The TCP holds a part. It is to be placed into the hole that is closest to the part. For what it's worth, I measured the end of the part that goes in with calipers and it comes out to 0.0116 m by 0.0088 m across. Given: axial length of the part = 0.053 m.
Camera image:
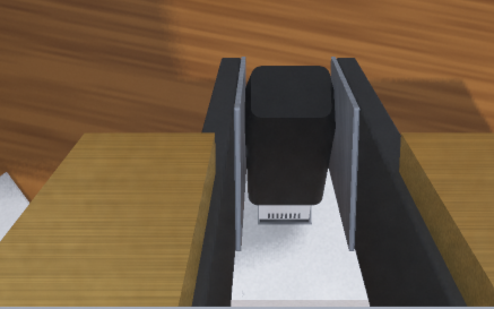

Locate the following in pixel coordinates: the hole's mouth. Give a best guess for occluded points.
[284, 209]

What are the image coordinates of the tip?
[283, 206]

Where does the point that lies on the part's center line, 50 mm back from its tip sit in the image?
[290, 101]

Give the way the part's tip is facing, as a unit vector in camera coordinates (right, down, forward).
[0.00, 0.46, 0.89]

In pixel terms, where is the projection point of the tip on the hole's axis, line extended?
[285, 197]

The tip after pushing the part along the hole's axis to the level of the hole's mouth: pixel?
[282, 217]

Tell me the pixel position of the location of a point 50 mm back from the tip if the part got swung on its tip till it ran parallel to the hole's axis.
[290, 101]

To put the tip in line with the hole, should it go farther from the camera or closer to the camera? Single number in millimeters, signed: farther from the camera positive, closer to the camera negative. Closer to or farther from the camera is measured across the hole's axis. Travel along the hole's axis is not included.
2

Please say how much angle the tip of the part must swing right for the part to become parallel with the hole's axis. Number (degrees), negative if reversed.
-0.1

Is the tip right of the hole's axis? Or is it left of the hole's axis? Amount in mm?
0 mm

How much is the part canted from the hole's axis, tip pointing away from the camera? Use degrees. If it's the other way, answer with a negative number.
0.0

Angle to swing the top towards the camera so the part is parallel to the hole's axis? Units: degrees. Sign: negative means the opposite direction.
0.0
